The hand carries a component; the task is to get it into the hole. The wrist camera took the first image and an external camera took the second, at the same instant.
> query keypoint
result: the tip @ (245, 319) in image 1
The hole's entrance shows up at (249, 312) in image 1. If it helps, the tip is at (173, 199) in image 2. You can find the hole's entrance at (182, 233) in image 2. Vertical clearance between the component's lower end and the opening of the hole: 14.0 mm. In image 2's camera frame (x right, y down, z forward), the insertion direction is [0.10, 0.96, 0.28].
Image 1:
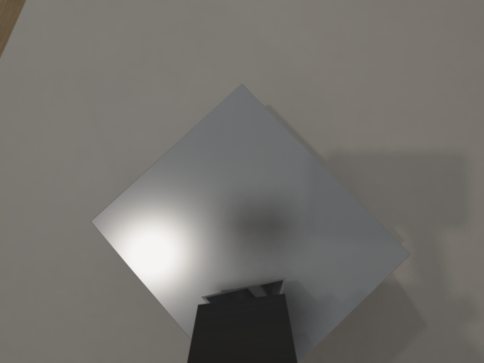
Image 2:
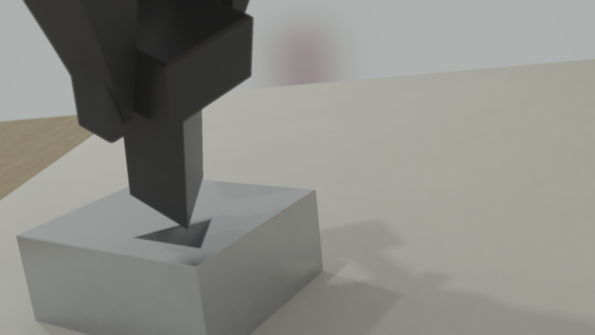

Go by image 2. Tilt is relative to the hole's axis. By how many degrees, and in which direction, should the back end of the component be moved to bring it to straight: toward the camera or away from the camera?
26°, away from the camera
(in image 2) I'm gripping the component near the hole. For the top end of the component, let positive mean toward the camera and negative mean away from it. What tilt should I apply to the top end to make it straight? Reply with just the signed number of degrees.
-26
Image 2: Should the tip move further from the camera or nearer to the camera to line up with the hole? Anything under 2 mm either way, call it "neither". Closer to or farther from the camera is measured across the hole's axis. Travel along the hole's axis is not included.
neither
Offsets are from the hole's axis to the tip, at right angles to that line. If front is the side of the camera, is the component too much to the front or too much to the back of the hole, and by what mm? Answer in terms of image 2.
Too much to the back, 1.2 mm.
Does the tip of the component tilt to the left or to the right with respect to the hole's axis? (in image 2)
left
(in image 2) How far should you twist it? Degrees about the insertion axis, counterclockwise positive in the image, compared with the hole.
+5
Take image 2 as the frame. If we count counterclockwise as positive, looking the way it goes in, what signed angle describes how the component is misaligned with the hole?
-5°
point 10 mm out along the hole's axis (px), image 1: (248, 320)
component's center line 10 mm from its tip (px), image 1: (245, 341)
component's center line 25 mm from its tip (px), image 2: (171, 150)
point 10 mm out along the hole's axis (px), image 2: (178, 209)
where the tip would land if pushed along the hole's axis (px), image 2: (178, 232)
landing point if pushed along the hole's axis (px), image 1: (246, 309)
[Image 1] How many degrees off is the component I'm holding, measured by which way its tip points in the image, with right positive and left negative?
-2°
